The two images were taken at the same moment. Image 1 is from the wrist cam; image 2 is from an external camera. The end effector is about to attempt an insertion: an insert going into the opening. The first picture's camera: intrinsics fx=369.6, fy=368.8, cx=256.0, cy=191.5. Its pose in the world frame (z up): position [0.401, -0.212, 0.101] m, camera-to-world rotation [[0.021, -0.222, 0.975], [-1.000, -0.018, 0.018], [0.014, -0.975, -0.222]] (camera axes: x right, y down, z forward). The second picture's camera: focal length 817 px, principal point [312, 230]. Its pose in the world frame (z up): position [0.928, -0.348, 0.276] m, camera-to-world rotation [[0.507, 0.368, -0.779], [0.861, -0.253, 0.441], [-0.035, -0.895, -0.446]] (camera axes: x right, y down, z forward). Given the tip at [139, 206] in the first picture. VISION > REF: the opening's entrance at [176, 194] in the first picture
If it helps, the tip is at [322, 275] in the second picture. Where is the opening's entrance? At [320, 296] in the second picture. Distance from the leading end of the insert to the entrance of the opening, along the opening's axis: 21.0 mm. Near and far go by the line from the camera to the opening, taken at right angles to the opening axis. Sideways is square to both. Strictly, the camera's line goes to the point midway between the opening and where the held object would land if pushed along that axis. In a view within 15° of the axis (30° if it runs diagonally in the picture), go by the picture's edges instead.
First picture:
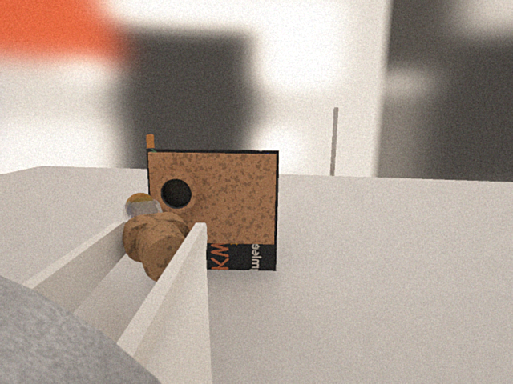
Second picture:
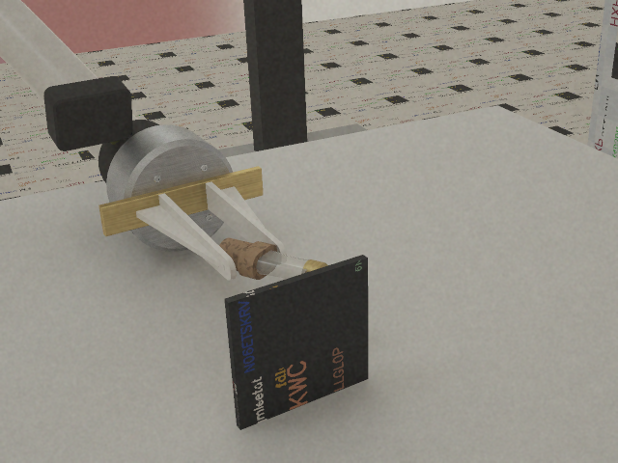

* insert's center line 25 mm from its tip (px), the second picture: [286, 266]
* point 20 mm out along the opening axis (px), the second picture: [301, 280]
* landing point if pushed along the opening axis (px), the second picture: [343, 291]
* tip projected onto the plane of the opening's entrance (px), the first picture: [151, 196]

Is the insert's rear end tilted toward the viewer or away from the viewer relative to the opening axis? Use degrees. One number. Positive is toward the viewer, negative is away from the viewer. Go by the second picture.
16

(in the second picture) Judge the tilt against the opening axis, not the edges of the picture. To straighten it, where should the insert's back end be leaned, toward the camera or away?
It should be leaned away from the camera.

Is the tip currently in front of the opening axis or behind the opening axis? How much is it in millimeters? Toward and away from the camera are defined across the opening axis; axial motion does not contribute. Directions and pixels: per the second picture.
11 mm behind

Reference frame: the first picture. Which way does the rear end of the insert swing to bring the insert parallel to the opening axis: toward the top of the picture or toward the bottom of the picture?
up

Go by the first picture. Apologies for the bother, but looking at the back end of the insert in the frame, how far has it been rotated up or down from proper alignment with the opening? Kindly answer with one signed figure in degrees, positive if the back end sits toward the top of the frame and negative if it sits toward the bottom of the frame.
-3°
